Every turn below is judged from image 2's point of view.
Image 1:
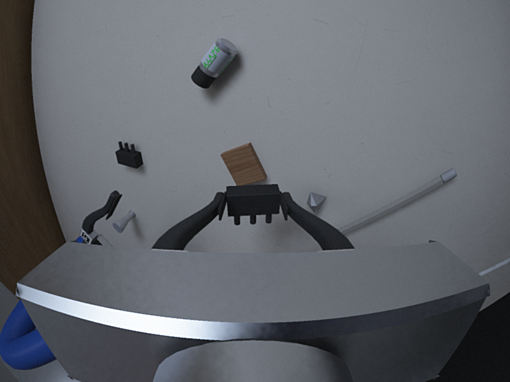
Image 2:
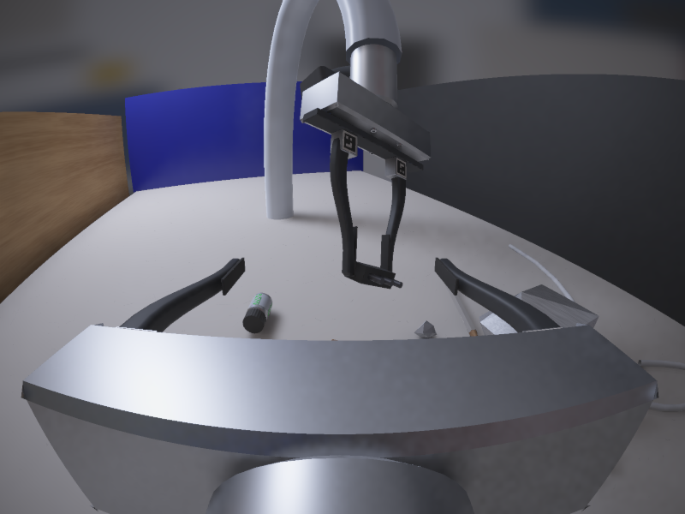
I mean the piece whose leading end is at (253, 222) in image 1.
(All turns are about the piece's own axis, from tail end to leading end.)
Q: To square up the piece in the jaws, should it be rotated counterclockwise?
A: yes
